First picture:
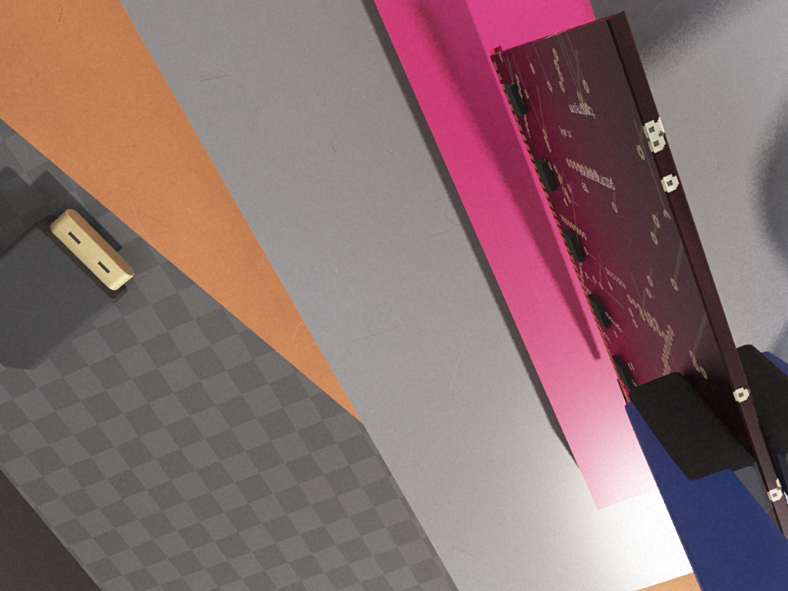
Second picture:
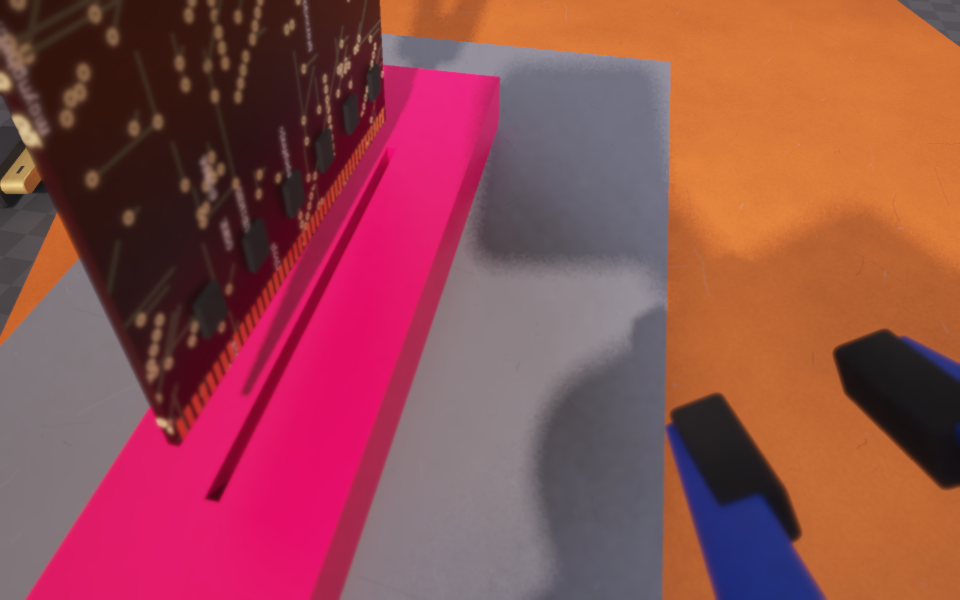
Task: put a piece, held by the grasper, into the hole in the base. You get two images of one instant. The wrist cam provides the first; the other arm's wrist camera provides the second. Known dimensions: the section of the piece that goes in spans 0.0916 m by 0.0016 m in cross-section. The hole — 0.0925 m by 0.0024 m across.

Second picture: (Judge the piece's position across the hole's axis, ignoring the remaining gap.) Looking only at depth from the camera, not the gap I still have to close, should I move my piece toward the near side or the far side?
Toward the near side.

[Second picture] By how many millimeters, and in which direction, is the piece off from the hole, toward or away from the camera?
1 mm away from the camera

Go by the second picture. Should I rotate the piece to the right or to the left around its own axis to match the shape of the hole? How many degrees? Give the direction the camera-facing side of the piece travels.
0°

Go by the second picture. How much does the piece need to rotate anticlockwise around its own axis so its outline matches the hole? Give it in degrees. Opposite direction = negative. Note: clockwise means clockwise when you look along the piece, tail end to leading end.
0

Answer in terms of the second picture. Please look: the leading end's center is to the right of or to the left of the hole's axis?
Left

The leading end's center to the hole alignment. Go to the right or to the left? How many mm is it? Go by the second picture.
Right, 1 mm

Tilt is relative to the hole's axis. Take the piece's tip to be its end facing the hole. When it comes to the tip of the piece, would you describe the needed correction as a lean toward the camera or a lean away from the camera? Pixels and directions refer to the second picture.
Away

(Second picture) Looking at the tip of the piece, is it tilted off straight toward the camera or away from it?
Toward
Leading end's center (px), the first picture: (578, 269)
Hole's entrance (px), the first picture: (573, 251)
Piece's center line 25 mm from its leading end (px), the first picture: (619, 310)
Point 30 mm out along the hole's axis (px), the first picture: (615, 305)
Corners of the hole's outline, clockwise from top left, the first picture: (492, 58), (503, 52), (638, 407), (628, 411)
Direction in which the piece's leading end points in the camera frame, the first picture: [0.00, -0.31, 0.95]
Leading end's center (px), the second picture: (306, 239)
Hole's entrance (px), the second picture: (323, 281)
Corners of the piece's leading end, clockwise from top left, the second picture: (376, 124), (382, 125), (188, 433), (177, 431)
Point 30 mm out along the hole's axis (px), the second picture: (292, 151)
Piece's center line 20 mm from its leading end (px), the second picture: (290, 142)
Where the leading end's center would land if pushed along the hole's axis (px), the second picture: (316, 279)
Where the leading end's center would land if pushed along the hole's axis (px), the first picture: (566, 253)

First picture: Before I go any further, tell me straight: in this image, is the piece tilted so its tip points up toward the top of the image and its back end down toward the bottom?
No

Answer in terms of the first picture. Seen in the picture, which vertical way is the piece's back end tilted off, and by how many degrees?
Up, 4°

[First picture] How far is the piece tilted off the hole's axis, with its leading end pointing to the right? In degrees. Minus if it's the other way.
0

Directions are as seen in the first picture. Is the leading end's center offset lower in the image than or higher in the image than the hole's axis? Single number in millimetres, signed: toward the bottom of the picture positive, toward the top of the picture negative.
0
